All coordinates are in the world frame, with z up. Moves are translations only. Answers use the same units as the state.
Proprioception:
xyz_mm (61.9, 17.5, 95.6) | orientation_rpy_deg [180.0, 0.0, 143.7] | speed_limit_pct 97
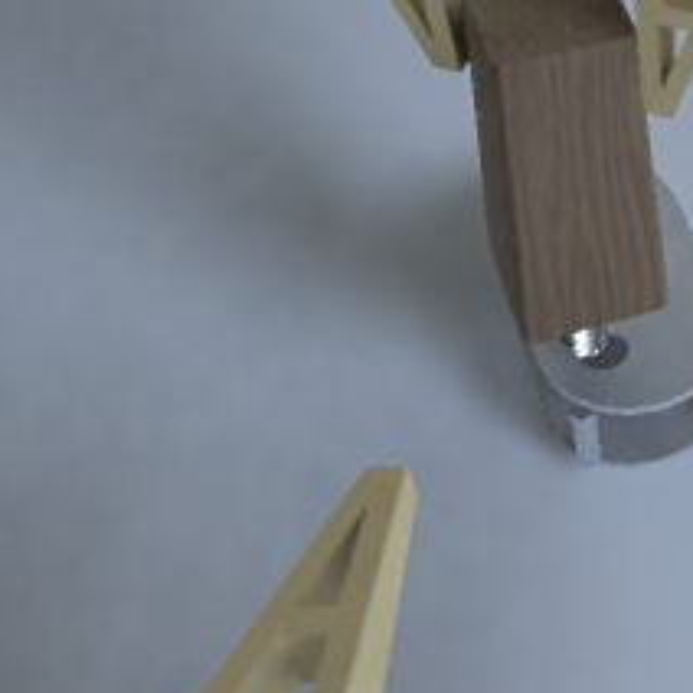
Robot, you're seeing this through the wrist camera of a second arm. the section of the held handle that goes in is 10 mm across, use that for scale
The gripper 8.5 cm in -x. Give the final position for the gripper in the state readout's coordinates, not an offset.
(-23.1, 17.5, 95.6)

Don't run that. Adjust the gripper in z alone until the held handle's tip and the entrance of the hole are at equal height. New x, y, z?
(61.9, 17.5, 92.2)
